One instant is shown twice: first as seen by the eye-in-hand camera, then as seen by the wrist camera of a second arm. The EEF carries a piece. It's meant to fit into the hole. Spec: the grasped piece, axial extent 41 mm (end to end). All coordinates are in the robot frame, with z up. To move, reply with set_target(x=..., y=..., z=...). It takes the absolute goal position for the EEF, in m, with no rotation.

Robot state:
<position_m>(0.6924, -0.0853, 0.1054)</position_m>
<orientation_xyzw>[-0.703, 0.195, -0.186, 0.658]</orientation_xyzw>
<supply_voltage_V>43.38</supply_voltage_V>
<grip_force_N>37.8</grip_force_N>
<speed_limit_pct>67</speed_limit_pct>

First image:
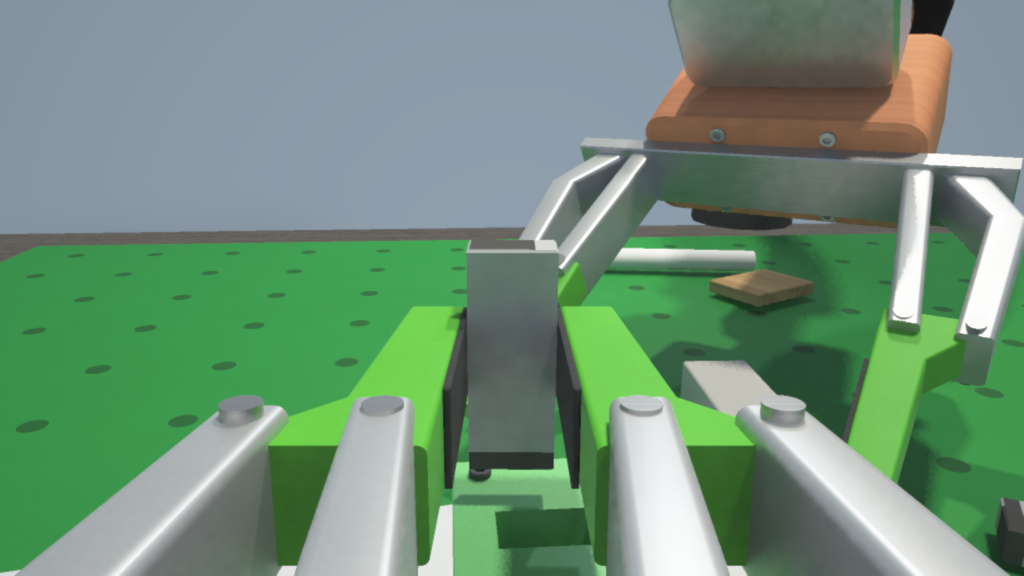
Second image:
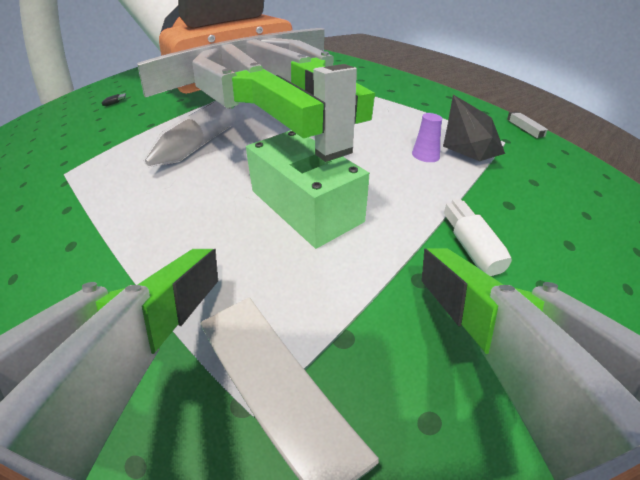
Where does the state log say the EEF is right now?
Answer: (0.6924, -0.0853, 0.1054)
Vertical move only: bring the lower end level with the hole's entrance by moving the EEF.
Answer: set_target(x=0.6924, y=-0.0853, z=0.0980)
